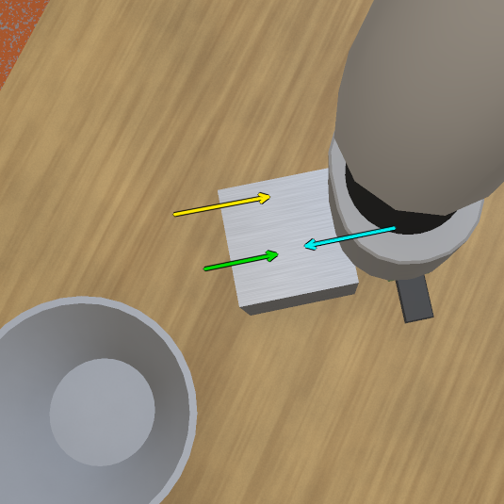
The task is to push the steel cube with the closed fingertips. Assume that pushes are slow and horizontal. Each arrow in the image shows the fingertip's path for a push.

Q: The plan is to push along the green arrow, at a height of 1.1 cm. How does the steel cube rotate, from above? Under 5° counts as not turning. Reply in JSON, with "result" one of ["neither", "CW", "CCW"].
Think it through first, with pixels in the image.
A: The push goes from (205, 268) to (275, 254).
In the image, it goes mostly right.
The center of mass is at (290, 245). Projected to the push's height, it's at (291, 250).
The push's line passes through the center of mass.
Pushing right, through the center of mass, slides it with almost no turn.
Answer: {"result": "neither"}
